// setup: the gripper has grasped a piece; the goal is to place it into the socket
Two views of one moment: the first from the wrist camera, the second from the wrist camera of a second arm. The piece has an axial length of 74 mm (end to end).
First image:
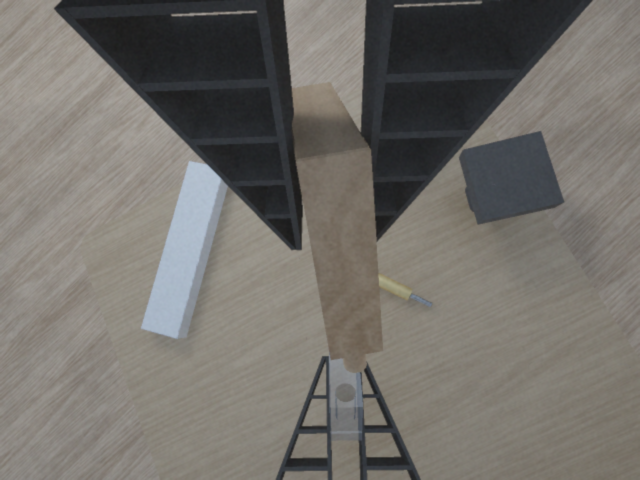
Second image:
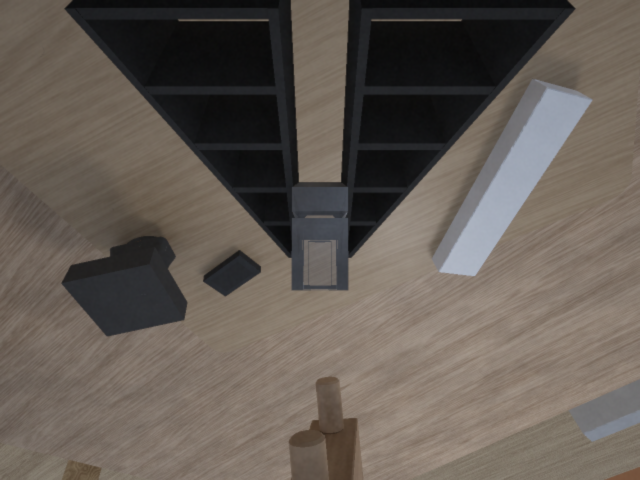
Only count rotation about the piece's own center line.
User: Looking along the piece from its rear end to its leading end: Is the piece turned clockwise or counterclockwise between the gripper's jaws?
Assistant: counterclockwise
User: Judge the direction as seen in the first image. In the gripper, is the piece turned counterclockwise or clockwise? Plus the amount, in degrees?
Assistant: counterclockwise, 7°
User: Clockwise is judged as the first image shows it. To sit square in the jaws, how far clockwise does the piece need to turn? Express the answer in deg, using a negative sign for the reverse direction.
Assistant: 7
